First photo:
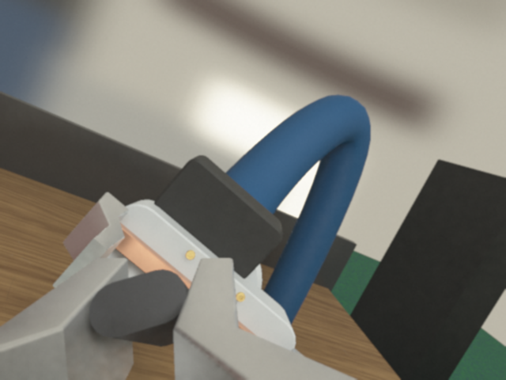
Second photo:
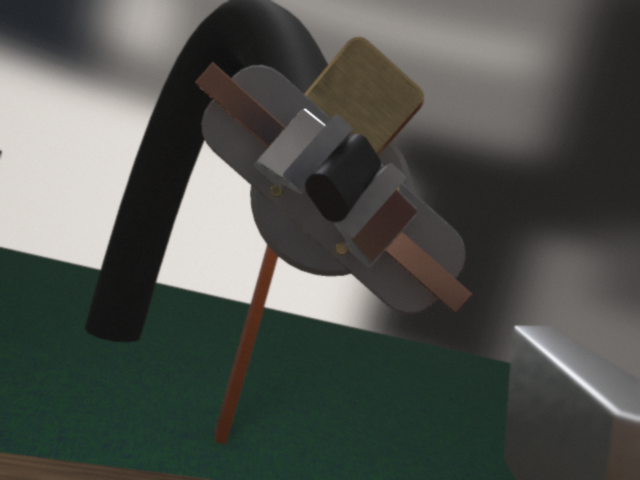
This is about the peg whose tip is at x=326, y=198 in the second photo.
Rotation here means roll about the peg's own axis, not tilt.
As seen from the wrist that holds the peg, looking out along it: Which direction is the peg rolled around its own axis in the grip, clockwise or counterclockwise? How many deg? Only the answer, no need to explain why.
17° counterclockwise
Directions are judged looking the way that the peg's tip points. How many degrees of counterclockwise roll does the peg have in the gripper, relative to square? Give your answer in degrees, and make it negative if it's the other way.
17
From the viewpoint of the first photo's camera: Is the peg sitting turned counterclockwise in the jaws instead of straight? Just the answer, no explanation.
Yes
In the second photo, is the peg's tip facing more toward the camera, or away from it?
Toward
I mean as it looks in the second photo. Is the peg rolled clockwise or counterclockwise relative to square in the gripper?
Clockwise
